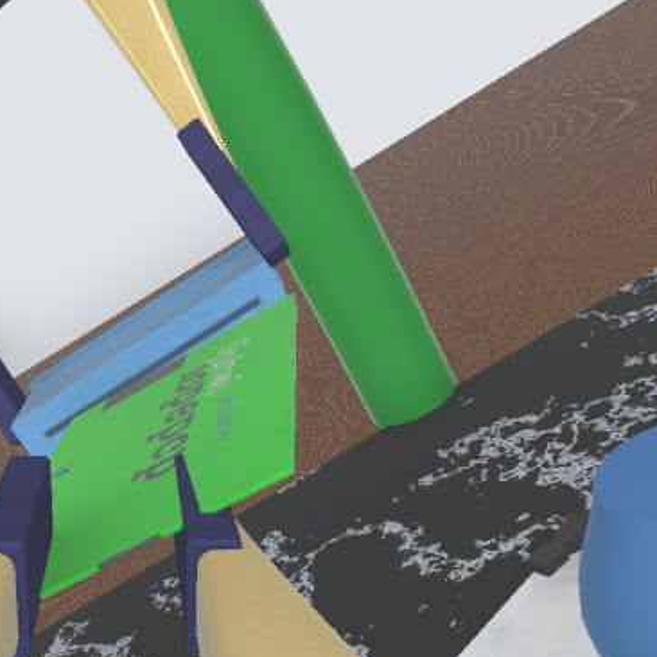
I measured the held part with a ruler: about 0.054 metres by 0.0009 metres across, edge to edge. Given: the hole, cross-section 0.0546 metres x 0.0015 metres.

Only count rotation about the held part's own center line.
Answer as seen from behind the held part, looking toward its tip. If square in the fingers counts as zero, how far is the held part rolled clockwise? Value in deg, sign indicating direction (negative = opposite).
-32.3

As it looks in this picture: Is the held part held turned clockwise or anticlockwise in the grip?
anticlockwise

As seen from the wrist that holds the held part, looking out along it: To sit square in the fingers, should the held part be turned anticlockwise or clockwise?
clockwise
